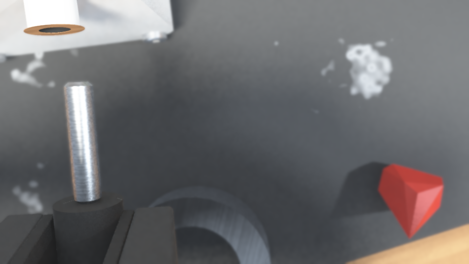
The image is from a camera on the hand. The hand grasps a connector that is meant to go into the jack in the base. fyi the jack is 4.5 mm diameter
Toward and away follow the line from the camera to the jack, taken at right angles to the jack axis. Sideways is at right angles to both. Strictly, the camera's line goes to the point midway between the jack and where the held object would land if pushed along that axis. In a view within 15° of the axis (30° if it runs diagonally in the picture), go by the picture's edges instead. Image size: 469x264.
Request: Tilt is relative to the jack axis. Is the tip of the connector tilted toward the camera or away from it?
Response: toward

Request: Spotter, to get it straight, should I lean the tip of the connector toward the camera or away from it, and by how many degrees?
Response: Away from the camera, 6°

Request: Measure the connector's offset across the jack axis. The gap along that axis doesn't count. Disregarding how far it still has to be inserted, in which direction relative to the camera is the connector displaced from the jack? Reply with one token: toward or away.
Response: toward

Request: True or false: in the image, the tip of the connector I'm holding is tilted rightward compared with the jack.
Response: True

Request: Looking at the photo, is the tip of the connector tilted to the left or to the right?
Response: To the right.

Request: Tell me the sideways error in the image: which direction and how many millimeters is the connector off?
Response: Right, 2.1 mm

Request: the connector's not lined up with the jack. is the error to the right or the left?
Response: to the right
